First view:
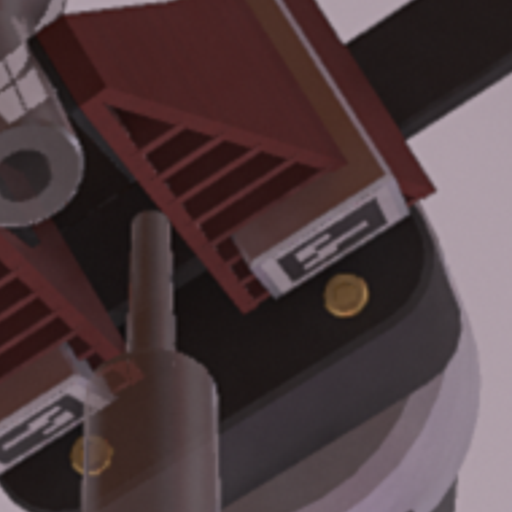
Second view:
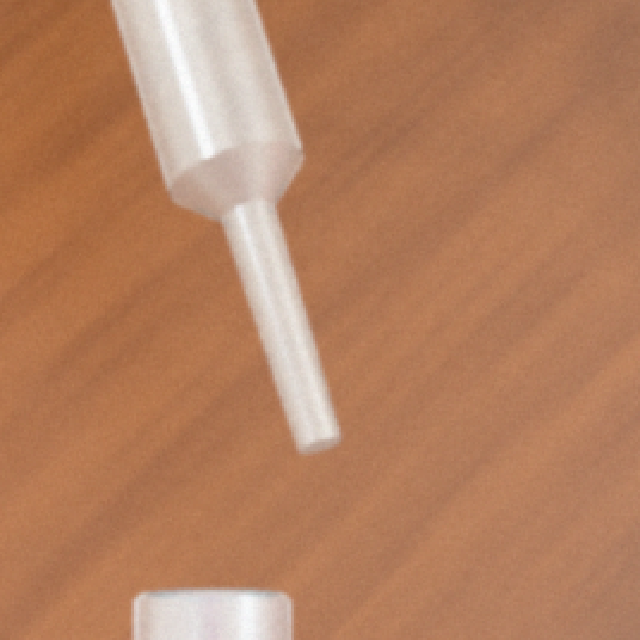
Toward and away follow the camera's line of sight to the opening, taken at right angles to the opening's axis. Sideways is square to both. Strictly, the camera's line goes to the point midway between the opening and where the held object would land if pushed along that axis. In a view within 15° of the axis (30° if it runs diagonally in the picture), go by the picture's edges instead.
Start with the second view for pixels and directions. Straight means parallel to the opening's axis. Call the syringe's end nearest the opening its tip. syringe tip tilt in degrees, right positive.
15

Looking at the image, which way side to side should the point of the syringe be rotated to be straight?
Left

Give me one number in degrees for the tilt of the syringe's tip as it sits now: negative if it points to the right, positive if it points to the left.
-15°

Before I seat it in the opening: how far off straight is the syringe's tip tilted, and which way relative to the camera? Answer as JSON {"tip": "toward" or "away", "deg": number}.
{"tip": "toward", "deg": 6}

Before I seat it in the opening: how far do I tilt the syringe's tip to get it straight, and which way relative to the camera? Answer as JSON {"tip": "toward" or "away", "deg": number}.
{"tip": "away", "deg": 6}

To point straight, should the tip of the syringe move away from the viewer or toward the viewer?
away

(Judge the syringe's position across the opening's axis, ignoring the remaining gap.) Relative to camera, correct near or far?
Far

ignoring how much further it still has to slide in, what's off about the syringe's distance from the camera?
it's too close

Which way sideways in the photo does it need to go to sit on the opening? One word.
left
